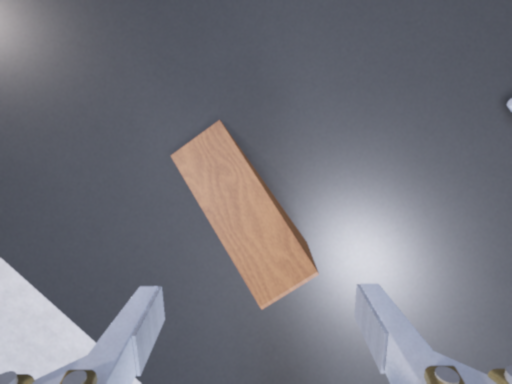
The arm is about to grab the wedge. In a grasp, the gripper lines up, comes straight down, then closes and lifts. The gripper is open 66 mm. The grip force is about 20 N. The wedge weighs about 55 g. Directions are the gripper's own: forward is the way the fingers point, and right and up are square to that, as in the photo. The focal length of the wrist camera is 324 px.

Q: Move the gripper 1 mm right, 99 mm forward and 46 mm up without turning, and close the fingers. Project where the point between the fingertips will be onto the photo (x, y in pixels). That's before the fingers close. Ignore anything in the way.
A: (259, 140)

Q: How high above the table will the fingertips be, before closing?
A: 8 mm

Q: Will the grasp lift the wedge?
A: No

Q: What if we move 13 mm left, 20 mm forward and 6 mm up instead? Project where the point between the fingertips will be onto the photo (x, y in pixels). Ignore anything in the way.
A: (225, 261)

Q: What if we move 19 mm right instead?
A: (314, 301)

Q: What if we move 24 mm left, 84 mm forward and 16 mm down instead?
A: (219, 245)

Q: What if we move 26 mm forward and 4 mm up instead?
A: (258, 258)

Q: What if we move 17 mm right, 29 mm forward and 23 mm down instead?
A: (296, 310)

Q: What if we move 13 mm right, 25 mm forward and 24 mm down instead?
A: (288, 317)

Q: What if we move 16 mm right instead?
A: (305, 301)

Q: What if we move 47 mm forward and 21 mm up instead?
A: (257, 203)
